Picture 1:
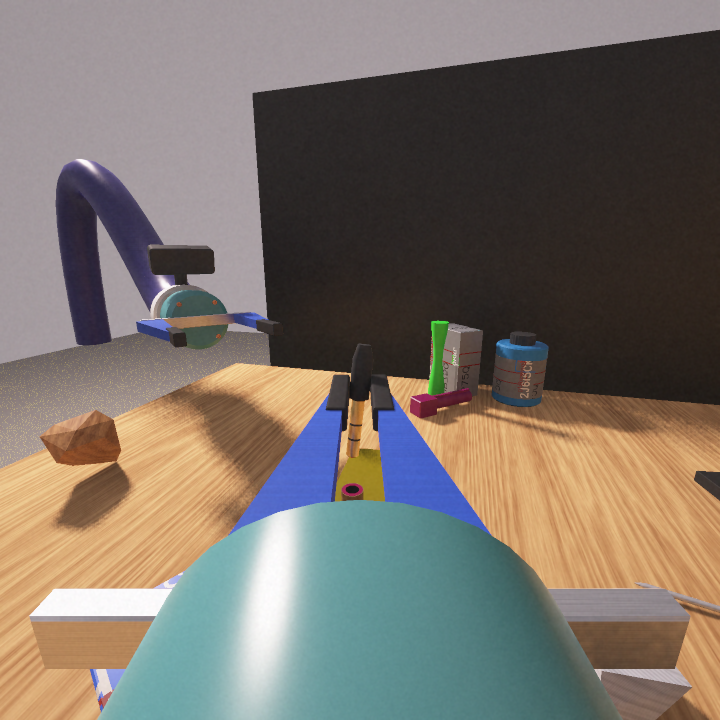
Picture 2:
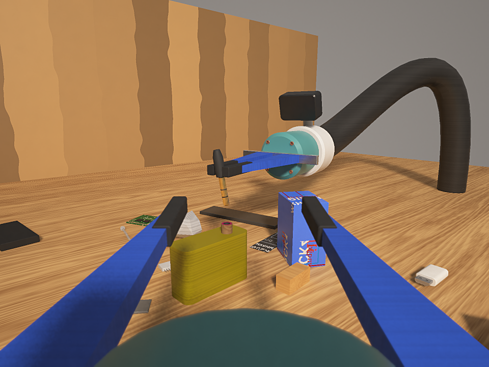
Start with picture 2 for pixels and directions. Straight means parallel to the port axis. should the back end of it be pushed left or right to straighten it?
right
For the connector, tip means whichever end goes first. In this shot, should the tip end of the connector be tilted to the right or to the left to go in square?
It should be tilted to the left.
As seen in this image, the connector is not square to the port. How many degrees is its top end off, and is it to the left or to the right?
9 degrees, to the left
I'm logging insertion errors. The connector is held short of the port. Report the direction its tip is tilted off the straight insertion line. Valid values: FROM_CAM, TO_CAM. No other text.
FROM_CAM
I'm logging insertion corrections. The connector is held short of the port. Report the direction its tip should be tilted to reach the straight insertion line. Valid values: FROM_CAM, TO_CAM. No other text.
TO_CAM
